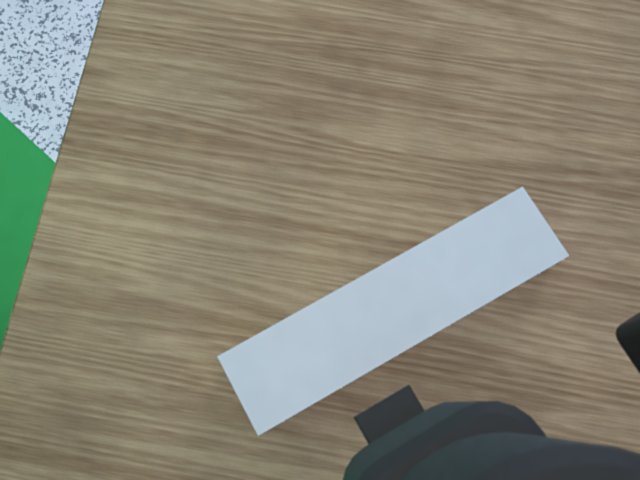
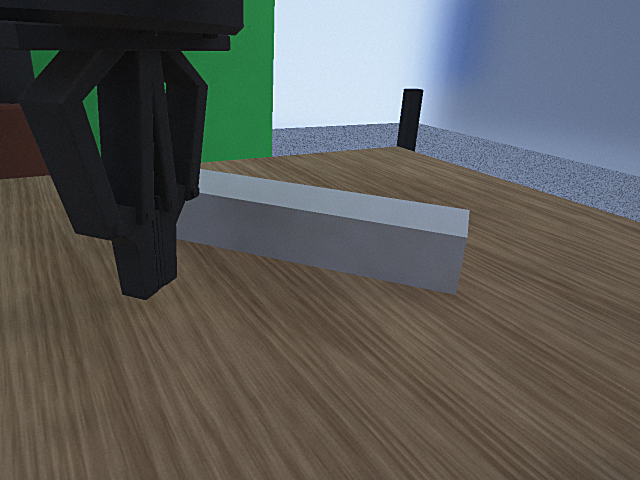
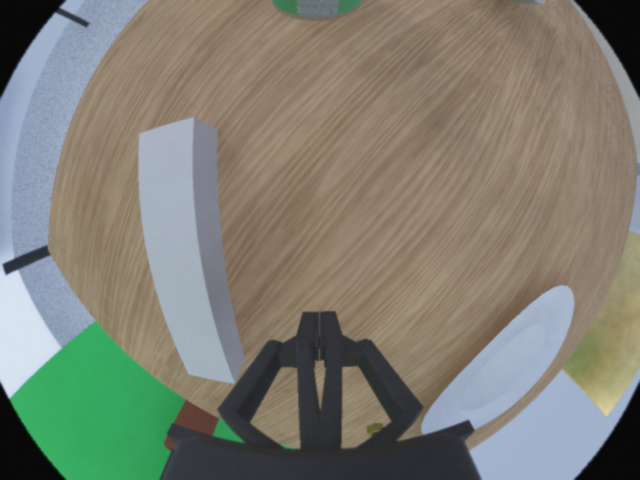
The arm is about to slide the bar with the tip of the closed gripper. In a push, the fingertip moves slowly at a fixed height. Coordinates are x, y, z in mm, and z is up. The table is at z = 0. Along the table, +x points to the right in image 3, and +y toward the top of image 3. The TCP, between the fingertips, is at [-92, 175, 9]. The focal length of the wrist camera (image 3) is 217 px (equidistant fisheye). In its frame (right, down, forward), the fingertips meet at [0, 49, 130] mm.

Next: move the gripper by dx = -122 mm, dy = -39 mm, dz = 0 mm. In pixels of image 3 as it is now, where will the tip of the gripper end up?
[174, 344]

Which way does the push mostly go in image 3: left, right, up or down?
left

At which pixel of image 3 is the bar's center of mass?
[188, 269]

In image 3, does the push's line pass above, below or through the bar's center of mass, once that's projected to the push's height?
Below it

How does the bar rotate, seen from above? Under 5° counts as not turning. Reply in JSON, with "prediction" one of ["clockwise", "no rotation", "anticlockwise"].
{"prediction": "clockwise"}

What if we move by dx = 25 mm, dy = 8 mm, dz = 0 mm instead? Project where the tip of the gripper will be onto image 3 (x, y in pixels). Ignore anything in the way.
[360, 307]

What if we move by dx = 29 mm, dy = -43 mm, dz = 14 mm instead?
[362, 376]
